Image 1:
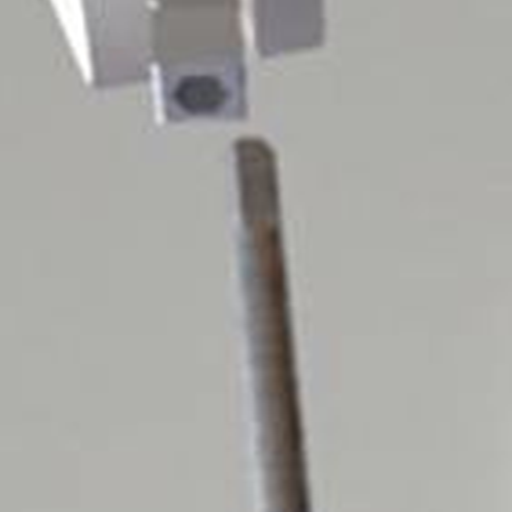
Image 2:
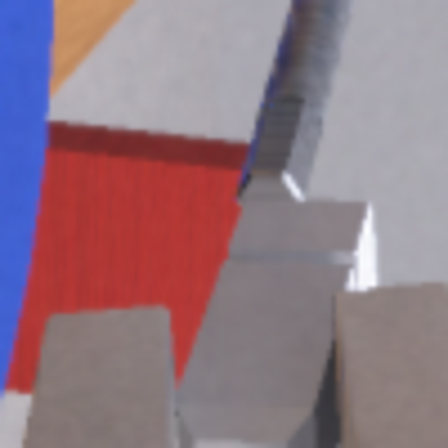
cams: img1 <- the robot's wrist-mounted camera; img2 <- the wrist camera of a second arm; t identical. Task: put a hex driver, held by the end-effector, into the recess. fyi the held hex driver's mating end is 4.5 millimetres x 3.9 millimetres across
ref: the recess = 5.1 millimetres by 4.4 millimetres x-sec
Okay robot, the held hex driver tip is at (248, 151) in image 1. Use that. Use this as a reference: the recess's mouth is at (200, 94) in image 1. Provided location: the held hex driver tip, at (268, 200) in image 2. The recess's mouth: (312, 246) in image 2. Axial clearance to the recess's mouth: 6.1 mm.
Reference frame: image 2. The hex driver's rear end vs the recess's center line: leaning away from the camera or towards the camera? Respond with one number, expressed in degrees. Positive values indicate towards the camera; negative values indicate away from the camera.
-1

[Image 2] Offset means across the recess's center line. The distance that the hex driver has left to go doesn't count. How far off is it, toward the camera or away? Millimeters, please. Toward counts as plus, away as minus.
-2 mm

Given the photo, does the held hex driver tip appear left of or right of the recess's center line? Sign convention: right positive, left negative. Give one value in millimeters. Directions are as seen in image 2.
-3
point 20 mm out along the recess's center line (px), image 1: (208, 280)
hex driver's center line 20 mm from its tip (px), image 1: (267, 341)
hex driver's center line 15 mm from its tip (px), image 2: (298, 91)
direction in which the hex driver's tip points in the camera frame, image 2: [-0.11, 0.47, -0.87]
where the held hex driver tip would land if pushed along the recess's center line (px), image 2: (252, 249)
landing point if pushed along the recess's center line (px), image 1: (245, 96)
